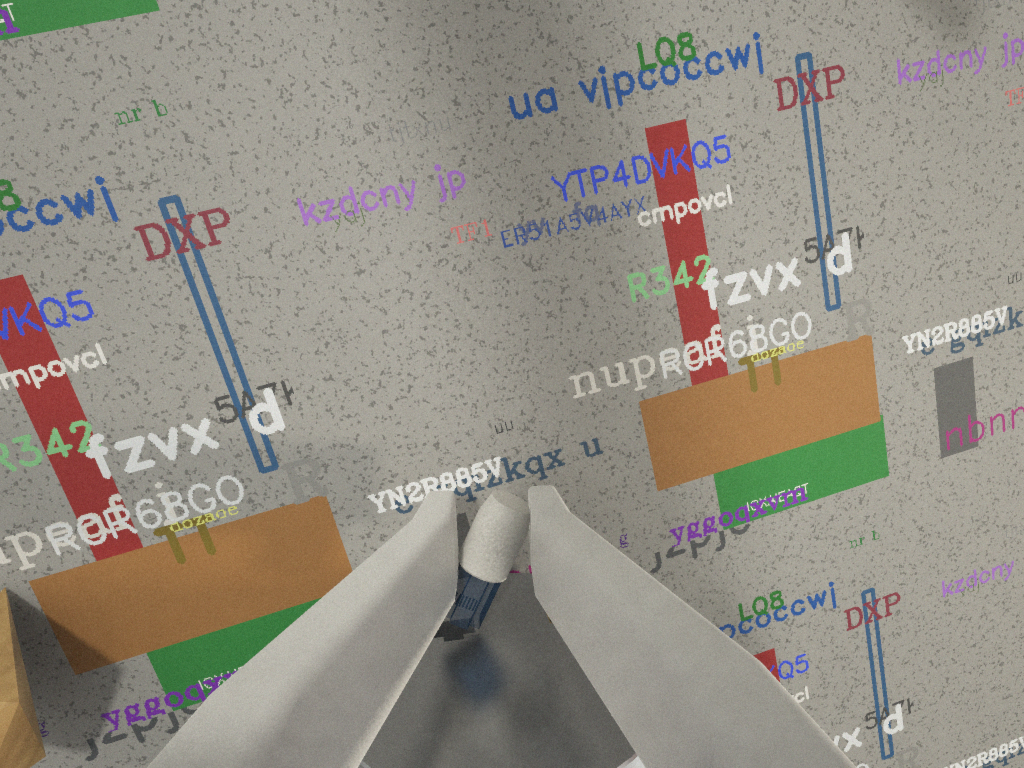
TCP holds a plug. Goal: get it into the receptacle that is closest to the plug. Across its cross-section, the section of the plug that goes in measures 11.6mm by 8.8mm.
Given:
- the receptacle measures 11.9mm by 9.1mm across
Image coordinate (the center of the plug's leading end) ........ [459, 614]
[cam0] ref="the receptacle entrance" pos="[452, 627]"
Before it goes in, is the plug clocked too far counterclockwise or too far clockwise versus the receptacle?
clockwise
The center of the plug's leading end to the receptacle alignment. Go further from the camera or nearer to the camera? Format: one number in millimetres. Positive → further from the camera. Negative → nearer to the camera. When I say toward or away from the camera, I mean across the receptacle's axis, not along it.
2.6
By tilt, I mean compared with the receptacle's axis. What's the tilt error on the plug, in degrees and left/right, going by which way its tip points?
26° left
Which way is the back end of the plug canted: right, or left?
It's canted right.
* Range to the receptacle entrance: 16.7 cm
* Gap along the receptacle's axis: 5.4 mm
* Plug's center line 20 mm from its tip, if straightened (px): [455, 545]
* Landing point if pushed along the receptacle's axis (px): [460, 632]
